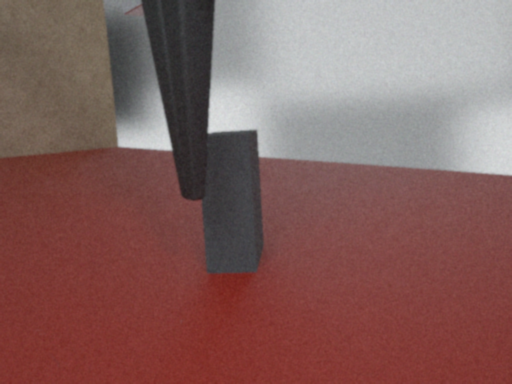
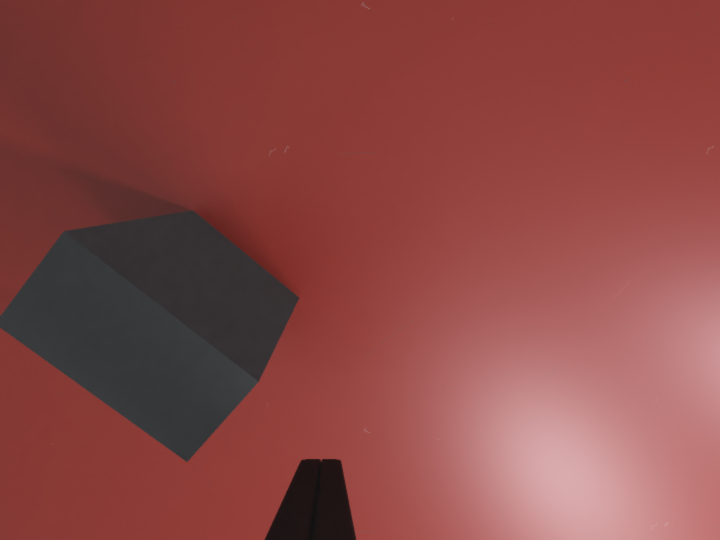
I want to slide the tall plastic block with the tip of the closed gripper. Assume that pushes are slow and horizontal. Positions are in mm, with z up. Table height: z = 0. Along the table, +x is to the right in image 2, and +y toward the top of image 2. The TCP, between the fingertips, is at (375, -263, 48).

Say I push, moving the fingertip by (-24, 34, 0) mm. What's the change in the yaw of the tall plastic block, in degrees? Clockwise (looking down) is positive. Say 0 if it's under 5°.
0

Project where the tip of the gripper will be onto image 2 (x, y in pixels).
(235, 363)

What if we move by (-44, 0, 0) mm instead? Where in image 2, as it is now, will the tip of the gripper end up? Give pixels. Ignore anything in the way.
(176, 467)

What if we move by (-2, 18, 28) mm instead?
(301, 476)

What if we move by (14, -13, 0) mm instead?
(365, 502)

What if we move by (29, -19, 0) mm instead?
(413, 518)

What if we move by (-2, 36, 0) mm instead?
(311, 356)
